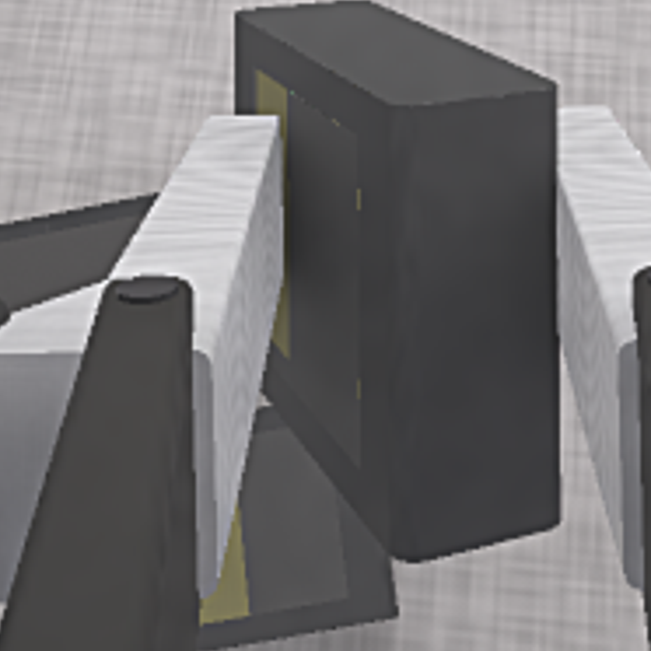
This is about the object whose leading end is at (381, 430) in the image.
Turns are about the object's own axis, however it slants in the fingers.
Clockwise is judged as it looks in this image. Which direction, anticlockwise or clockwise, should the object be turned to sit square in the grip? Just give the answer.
clockwise

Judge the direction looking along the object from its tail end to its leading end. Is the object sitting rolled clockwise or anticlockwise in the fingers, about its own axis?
anticlockwise
